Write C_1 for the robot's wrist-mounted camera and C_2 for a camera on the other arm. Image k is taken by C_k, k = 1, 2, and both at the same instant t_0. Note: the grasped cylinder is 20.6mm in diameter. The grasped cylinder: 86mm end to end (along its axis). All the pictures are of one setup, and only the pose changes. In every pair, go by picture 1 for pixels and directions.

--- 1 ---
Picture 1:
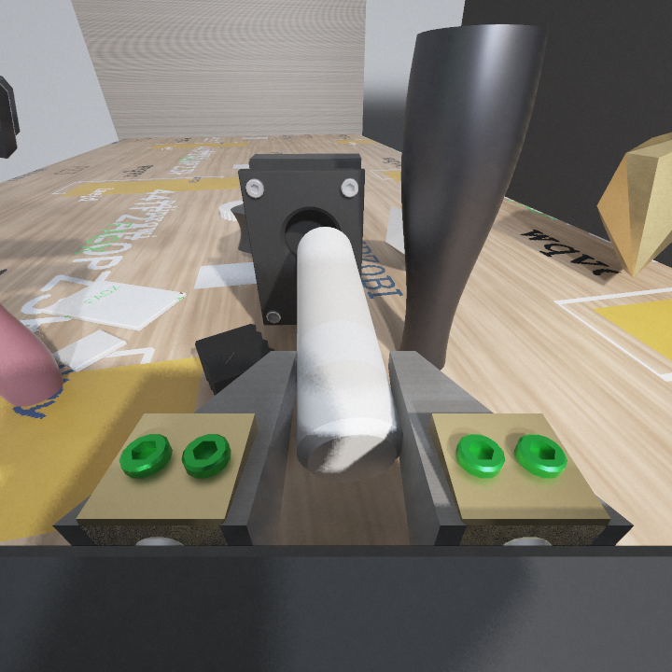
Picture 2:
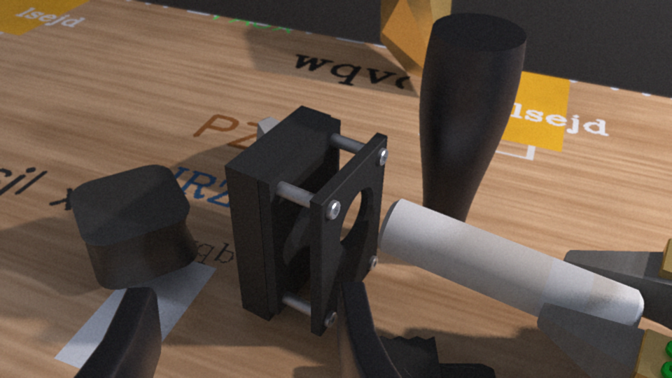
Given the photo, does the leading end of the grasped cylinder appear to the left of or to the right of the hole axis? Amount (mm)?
5.5 mm right
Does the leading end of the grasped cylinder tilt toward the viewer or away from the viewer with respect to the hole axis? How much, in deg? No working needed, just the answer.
4 deg toward
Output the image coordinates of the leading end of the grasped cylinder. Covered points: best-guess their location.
(324, 251)

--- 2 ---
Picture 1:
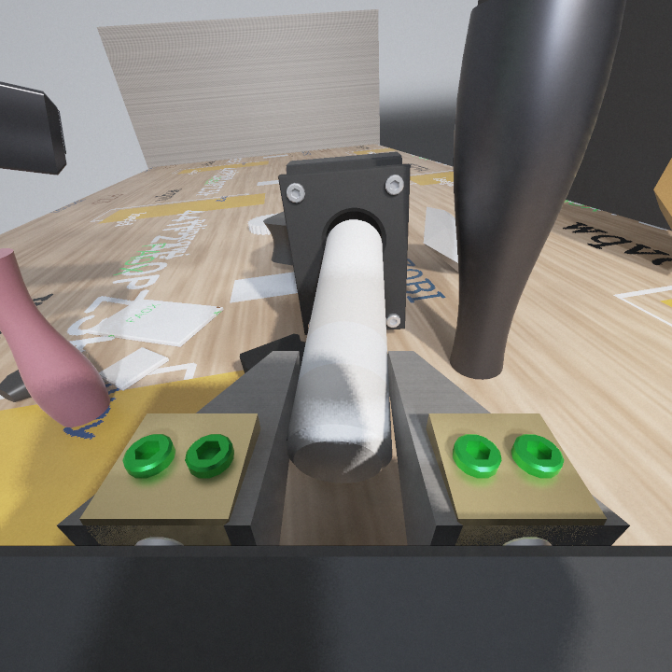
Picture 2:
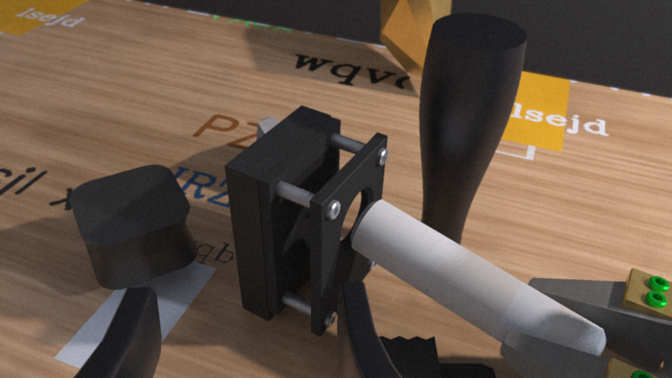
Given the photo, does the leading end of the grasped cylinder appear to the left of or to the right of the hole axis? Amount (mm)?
0.0 mm
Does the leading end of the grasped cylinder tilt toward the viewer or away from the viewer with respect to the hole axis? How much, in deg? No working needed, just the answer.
8 deg toward
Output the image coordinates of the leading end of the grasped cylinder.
(354, 244)
